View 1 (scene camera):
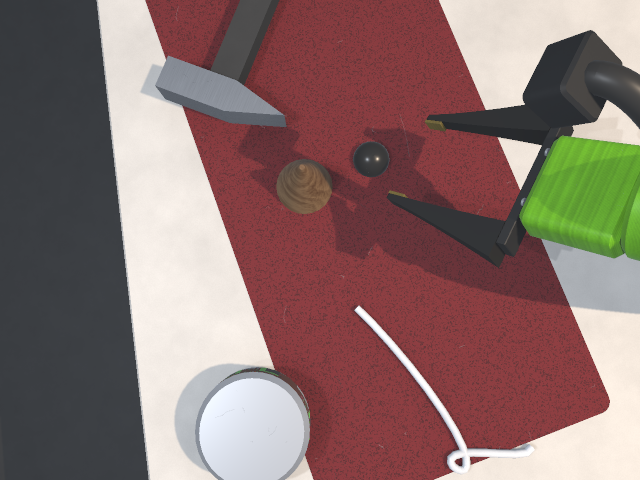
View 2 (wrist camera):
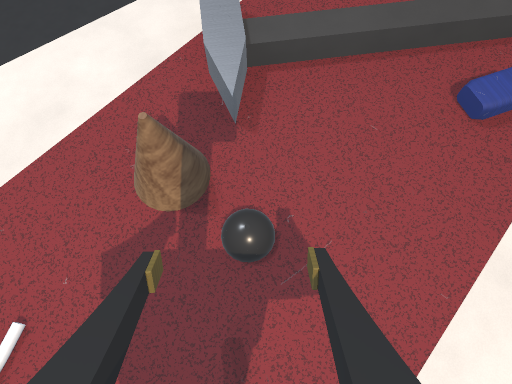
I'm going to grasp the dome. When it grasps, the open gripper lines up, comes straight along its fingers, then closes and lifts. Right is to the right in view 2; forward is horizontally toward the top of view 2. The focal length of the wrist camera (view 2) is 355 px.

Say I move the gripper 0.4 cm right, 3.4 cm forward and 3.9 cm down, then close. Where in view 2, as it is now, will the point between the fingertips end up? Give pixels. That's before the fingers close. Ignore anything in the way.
(249, 213)

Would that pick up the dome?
No
